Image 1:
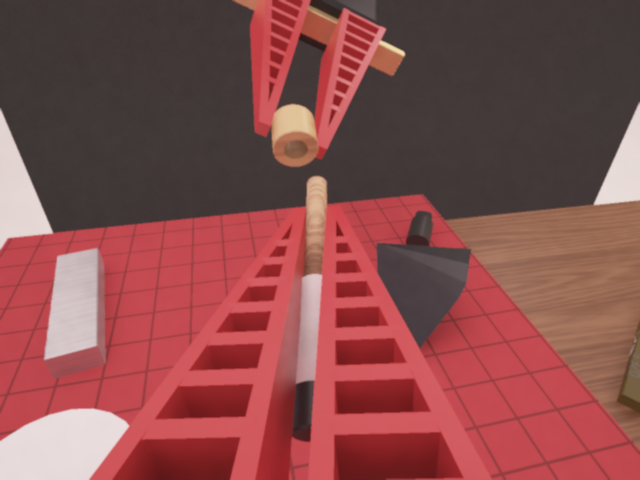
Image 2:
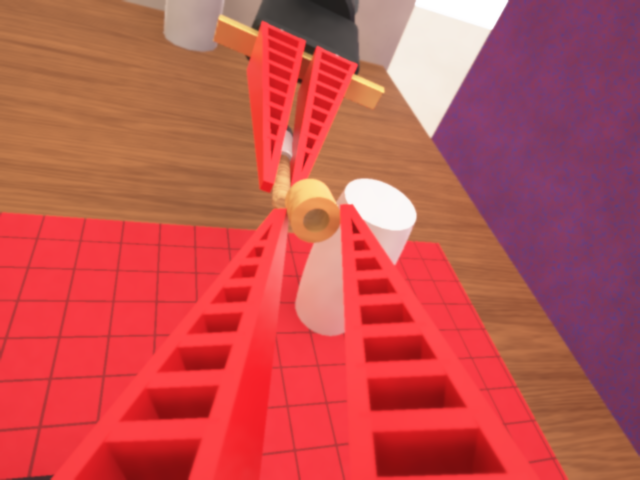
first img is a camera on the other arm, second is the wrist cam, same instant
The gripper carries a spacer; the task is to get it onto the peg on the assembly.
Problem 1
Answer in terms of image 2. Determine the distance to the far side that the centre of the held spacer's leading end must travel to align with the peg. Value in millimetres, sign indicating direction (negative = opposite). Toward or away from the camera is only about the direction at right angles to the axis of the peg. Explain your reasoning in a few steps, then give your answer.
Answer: Image 2: leading end at [308, 200], peg at [281, 203]
Image 1: leading end at [295, 149], peg at [316, 181]
Let g be the gap along the axis, d the offset away from image 2's camera, and s the offset to the right in image 2
s ≈ 9.7 mm
In image 2 it looks -1.4 mm out along the axis: 0.44 g + 0.9 d - 0.06 s = -1.4
In image 1 it looks 11.2 mm out along the axis: 0.65 g - 0.72 d + 0.23 s = 11.2
Solving: g = 8.3 mm, d = -5.0 mm
Answer: 5.0
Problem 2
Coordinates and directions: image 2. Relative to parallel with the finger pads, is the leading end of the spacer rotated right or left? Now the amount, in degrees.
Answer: Left, 12°
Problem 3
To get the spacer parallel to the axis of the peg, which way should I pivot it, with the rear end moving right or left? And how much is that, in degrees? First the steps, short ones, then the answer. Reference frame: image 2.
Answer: Leading end at [308, 200]
10 mm back along its center line: [313, 212]
If it were straight, that would be at [309, 213]
The difference has a component of 3.8 px right
At about 3.03 px/mm, that's 3.8 / 3.03 = 1.3 mm
Its rear end leans asin(1.3 / 10) = 7° that way, so its leading end points left
Answer: Left, 7°
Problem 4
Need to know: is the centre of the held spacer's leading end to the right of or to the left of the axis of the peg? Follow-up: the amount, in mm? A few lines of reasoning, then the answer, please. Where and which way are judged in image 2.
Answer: Leading end at [308, 200], peg at [281, 203]
Gap along the axis ≈ 8.3 mm
Pushed straight on, it lands at [307, 190]
Its miss has a component of 26.2 px right
Scale that way ≈ 2.71 px/mm
Offset = 26.2 / 2.71 = 9.7 mm
Answer: Right, 9.7 mm
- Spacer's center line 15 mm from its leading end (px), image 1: [292, 124]
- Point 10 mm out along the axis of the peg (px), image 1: [317, 164]
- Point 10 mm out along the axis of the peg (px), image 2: [281, 216]
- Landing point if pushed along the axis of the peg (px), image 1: [294, 164]
